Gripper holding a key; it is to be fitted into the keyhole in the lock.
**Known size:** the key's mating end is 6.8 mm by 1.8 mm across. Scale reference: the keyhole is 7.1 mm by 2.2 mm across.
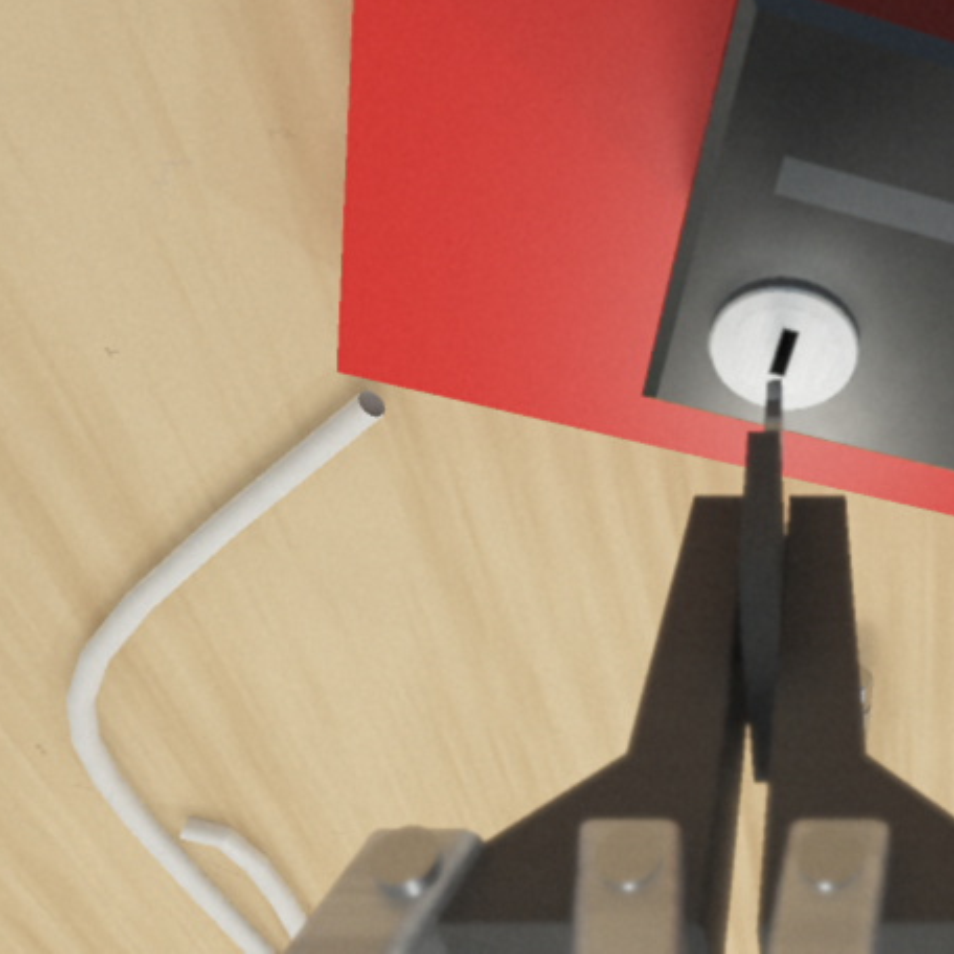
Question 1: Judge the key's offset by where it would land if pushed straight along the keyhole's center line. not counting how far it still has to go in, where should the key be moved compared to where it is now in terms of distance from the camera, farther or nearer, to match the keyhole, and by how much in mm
nearer, 3.9 mm
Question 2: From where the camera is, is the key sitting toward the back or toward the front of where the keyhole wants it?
back
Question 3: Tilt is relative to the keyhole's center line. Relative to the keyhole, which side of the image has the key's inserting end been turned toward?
Left
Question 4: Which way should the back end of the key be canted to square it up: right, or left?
It should be canted left.
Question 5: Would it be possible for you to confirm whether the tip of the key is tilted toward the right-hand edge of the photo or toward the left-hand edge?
It is tilted toward the left-hand edge.
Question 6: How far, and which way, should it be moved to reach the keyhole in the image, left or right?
0.6 mm right
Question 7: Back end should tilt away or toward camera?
away
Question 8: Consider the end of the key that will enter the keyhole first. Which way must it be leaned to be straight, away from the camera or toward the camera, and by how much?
Toward the camera, 10°
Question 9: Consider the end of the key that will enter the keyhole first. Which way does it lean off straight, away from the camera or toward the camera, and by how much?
Away from the camera, 10°
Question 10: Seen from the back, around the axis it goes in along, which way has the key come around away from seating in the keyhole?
Counterclockwise
